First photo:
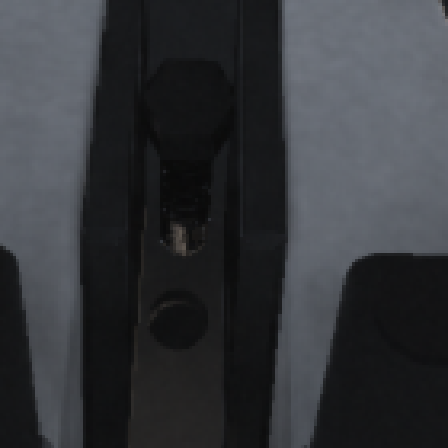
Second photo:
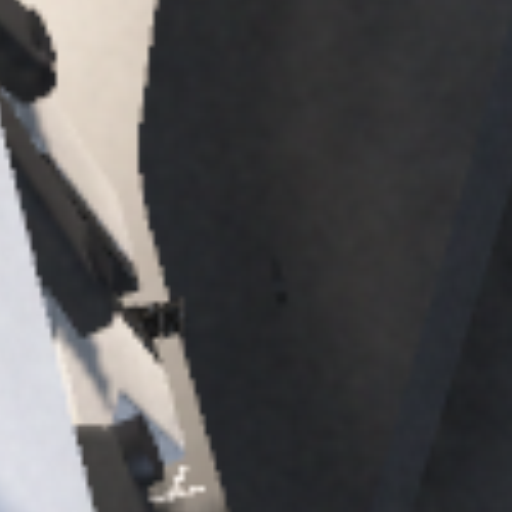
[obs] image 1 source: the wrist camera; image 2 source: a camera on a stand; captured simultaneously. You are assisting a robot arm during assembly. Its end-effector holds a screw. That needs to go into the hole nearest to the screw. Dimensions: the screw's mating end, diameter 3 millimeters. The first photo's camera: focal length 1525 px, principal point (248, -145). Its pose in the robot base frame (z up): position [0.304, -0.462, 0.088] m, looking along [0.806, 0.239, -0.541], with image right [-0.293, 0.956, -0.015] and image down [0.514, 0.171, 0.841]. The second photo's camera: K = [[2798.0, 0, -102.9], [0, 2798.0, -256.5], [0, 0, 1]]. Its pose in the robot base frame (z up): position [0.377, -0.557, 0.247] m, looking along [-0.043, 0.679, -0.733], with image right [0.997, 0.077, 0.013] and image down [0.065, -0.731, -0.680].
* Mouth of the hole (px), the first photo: (178, 319)
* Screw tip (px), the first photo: (184, 233)
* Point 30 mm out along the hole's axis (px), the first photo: (184, 140)
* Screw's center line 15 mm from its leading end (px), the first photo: (188, 131)
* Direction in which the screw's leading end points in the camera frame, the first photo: [-0.05, 0.57, 0.82]
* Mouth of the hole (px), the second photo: (278, 282)
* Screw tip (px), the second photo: (183, 316)
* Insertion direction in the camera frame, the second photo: [0.99, -0.12, 0.13]
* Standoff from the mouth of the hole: 7 mm
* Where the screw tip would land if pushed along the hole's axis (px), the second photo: (273, 303)
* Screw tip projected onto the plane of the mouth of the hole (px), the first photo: (182, 270)
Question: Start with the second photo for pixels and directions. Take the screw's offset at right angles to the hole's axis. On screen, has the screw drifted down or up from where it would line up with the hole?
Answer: Down
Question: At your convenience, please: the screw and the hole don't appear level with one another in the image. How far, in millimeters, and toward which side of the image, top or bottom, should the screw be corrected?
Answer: Toward the top, 1 mm
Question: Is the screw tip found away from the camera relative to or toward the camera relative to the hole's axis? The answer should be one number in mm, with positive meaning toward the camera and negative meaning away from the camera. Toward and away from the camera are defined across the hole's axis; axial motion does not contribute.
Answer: -3
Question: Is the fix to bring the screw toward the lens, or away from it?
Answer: Toward the lens, 3 mm.
